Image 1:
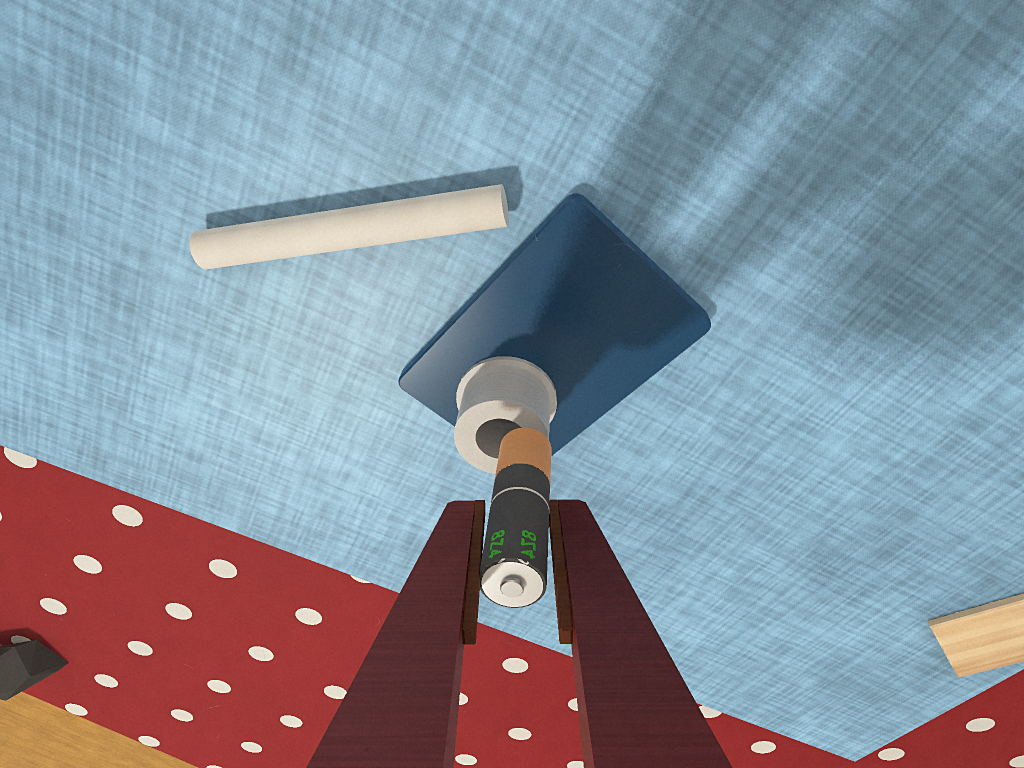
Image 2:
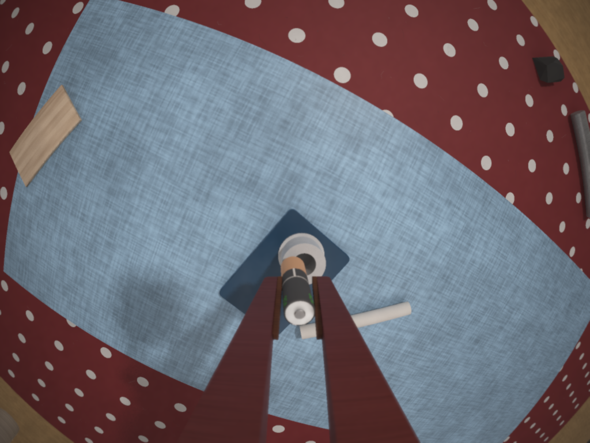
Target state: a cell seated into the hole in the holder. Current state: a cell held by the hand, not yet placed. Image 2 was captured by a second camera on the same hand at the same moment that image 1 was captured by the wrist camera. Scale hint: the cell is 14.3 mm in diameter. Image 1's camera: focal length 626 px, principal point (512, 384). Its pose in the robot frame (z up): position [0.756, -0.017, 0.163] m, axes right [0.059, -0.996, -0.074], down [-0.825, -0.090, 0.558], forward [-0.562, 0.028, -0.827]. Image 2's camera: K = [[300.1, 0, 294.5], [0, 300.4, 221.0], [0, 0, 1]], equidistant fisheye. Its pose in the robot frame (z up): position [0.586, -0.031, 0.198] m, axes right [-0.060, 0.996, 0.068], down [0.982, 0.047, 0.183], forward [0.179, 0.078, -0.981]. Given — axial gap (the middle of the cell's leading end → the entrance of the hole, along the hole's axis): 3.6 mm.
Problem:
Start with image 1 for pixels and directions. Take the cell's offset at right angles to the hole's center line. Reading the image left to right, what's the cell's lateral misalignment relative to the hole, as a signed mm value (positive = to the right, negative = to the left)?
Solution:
+7.2 mm
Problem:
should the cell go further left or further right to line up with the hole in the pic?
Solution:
further left
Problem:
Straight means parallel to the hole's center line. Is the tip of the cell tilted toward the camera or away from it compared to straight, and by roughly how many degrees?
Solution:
Away from the camera, 5°
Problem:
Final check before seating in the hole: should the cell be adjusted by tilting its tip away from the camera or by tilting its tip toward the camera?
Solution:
It should be adjusted by tilting its tip 5° toward the camera.
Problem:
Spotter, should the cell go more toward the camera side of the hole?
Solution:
No
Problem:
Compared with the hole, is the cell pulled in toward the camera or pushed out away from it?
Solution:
Pulled in
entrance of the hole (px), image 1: (501, 439)
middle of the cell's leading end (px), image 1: (525, 448)
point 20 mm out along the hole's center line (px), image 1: (494, 488)
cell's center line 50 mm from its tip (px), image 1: (512, 585)
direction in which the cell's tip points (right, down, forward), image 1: [0.08, -0.48, 0.88]
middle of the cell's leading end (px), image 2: (292, 267)
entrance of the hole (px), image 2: (304, 264)
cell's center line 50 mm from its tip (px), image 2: (299, 313)
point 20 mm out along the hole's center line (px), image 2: (307, 276)
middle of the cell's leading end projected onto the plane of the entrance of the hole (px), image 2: (292, 265)
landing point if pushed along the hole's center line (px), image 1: (526, 440)
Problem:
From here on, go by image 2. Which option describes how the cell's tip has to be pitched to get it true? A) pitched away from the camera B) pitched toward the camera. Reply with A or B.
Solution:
A
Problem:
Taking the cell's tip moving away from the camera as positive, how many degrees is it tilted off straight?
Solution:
-5°
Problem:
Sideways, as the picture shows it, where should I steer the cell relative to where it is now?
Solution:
Further right
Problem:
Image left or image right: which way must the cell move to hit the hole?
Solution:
Image right
